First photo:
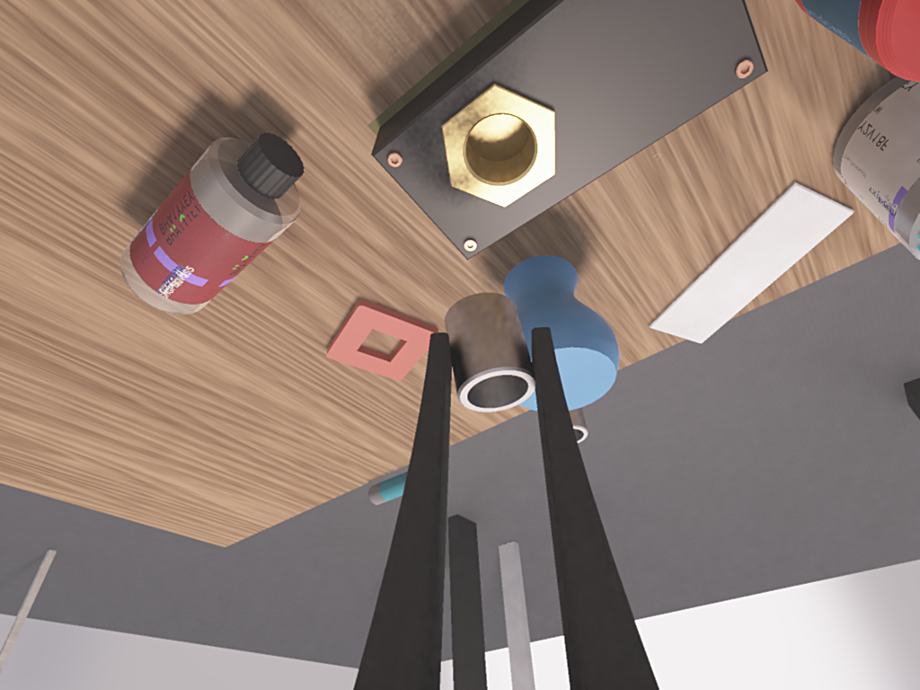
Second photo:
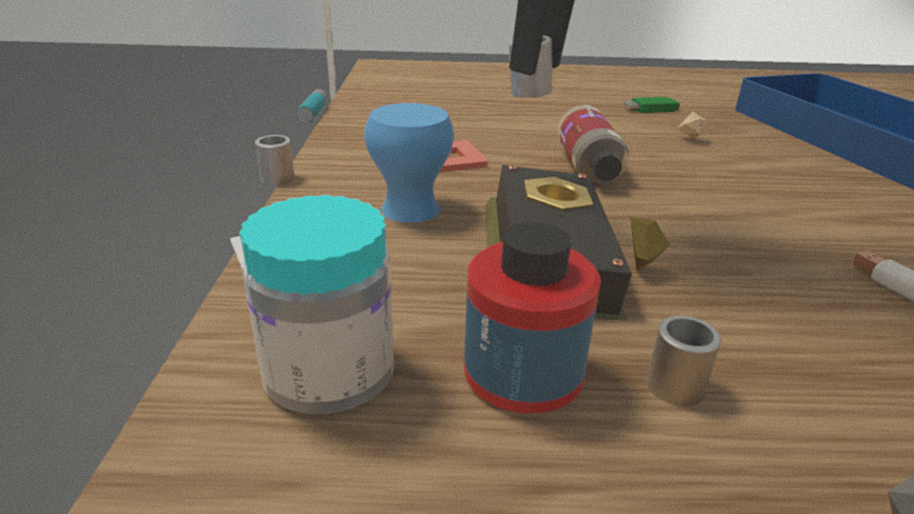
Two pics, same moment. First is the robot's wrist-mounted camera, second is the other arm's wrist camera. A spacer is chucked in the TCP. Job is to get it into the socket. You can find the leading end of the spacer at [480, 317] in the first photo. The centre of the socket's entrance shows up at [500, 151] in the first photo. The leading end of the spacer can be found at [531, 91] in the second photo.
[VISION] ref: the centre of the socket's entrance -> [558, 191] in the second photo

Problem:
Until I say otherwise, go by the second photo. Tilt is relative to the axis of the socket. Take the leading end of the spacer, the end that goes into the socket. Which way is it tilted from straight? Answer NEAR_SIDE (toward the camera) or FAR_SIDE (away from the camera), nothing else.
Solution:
FAR_SIDE
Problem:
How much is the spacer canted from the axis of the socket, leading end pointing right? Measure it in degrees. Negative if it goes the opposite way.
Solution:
+12
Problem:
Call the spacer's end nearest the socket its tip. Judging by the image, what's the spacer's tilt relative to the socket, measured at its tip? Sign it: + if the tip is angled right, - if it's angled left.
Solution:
12°
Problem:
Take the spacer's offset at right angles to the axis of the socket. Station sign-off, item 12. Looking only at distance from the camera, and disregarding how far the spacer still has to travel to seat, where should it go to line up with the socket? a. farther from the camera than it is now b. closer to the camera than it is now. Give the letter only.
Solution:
b
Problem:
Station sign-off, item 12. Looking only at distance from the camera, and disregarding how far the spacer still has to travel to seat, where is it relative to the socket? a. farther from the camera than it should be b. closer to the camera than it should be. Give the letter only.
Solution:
a
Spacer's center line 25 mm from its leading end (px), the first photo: [497, 389]
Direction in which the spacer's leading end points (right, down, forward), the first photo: [-0.15, -0.79, 0.59]
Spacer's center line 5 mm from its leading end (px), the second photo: [531, 81]
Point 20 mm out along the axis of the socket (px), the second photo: [566, 155]
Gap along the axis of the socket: 43.7 mm
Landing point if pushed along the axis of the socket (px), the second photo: [517, 169]
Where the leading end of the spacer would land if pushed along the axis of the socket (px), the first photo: [479, 235]
